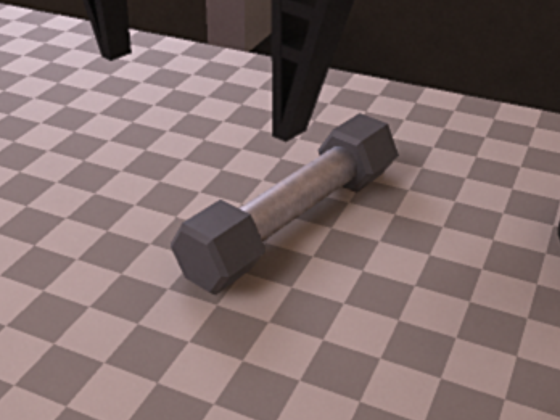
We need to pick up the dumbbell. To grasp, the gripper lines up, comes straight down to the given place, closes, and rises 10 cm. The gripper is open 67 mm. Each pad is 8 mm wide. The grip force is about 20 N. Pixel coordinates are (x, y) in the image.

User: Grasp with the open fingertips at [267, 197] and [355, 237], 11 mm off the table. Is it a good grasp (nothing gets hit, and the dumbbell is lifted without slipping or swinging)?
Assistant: Yes
